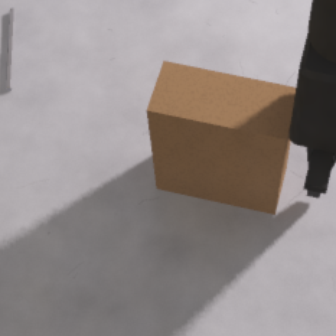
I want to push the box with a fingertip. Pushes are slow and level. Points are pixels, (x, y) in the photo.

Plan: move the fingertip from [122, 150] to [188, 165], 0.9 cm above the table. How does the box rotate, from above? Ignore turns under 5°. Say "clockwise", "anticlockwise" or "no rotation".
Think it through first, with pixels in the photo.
In the photo, it goes mostly right.
The center of mass is at [222, 142]. Projected to the push's height, it's at [222, 172].
The push's line passes through the center of mass.
Pushing right, through the center of mass, slides it with almost no turn.
Answer: no rotation
